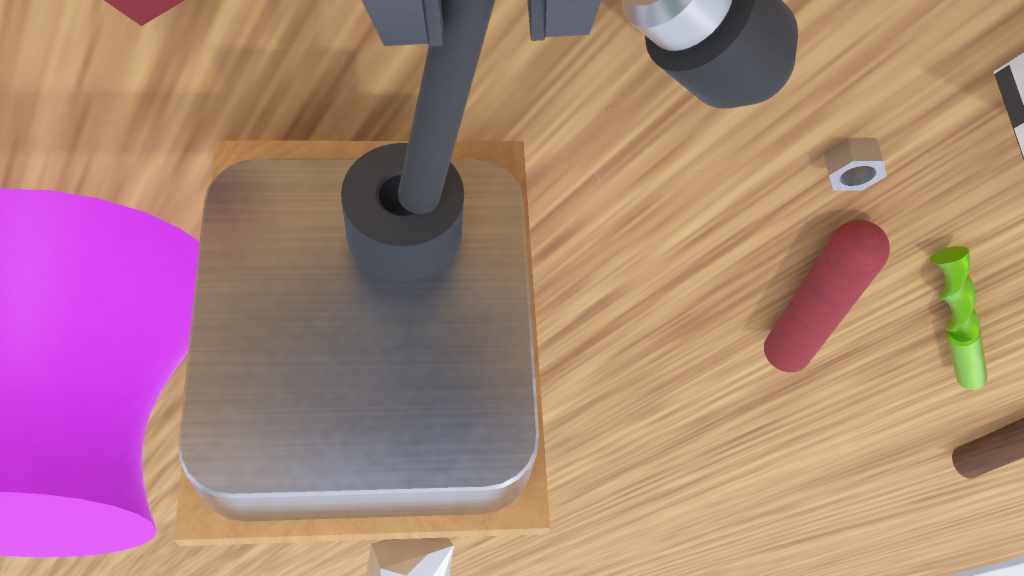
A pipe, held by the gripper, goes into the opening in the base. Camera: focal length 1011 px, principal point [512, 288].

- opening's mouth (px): [402, 193]
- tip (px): [418, 196]
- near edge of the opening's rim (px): [403, 213]
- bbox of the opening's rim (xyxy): [378, 173, 426, 213]
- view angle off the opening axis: 33 degrees
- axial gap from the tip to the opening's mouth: 0.7 mm
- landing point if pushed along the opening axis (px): [418, 198]
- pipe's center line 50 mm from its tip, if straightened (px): [416, 9]
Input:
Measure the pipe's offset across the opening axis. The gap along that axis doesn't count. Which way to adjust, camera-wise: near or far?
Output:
Far.
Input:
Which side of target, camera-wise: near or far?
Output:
Near.
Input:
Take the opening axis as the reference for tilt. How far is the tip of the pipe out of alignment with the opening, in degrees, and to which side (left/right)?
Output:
8 degrees, left
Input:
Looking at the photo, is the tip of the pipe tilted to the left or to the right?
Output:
To the left.
